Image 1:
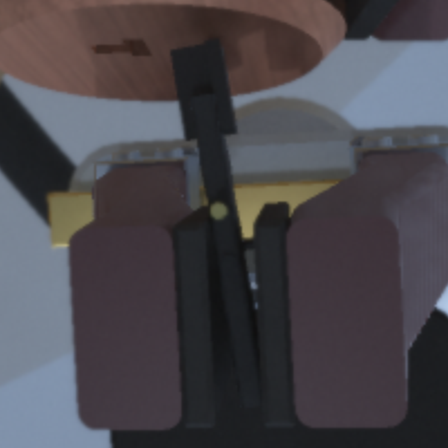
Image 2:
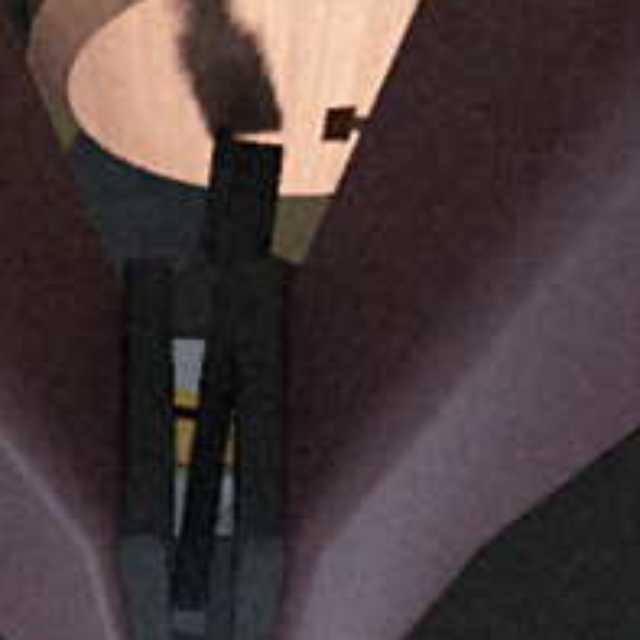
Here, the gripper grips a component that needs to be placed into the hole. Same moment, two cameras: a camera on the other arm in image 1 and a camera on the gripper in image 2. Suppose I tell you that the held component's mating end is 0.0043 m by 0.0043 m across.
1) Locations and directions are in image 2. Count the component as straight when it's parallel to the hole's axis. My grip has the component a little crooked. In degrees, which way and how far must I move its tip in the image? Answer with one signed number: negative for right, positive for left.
8°

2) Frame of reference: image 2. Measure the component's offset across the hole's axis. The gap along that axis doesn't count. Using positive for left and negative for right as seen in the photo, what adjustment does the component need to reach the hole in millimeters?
-7.0 mm

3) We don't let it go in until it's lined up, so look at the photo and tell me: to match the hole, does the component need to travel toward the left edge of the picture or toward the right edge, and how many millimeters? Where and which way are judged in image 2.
Toward the right edge, 7.0 mm

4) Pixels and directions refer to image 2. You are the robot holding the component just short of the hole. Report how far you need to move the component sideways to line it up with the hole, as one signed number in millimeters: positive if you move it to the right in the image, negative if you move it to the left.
+7.0 mm

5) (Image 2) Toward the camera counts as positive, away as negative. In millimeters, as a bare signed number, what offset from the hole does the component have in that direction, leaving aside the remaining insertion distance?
-1.0

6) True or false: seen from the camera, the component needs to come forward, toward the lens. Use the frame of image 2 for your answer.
True

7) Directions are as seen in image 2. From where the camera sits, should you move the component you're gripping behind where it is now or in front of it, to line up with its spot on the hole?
In front

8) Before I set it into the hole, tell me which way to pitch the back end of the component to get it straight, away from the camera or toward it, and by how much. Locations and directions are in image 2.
Away from the camera by 8°

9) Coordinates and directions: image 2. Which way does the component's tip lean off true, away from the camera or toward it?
Away
